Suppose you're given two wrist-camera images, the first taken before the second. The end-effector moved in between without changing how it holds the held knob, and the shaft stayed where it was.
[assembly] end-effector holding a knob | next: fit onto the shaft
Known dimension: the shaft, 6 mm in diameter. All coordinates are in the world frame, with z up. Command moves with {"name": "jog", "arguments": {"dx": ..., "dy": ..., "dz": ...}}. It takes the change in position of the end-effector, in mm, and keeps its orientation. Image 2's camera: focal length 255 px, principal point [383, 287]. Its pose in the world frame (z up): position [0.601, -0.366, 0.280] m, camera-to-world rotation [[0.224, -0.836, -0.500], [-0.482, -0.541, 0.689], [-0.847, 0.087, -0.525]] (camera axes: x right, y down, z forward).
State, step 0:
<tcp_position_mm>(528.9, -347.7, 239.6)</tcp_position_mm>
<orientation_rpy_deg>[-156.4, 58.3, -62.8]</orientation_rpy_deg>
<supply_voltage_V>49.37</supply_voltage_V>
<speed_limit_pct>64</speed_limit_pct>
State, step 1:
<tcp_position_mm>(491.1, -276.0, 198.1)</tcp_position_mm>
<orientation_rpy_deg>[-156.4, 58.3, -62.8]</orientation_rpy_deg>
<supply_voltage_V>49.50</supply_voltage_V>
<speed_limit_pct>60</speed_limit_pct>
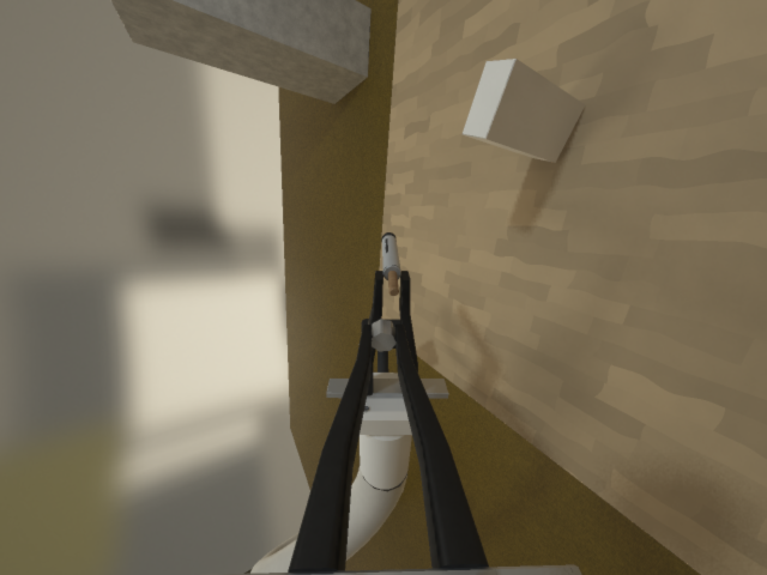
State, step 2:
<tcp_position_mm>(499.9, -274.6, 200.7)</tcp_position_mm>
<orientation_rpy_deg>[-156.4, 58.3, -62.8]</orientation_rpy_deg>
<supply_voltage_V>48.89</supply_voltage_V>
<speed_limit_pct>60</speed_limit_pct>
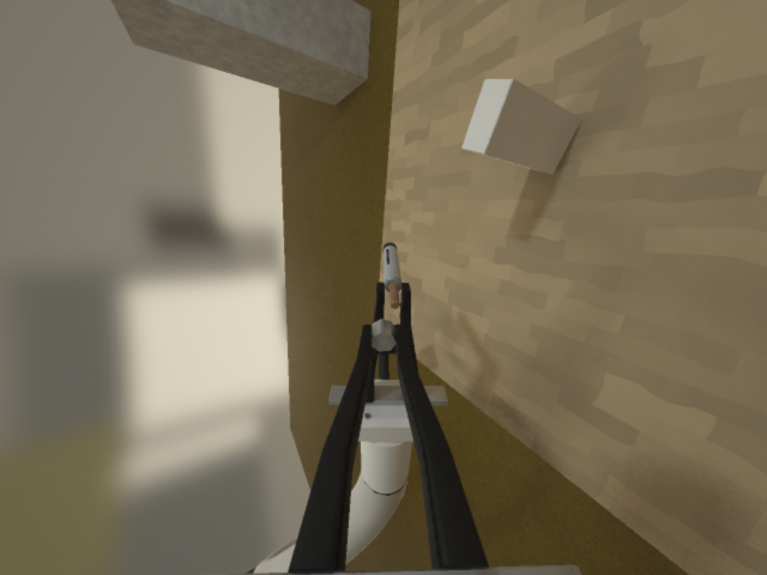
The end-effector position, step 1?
(491.1, -276.0, 198.1)

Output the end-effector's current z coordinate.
200.7 mm

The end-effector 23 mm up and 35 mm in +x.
{"name": "jog", "arguments": {"dx": 35.0, "dy": 0.0, "dz": 23.0}}
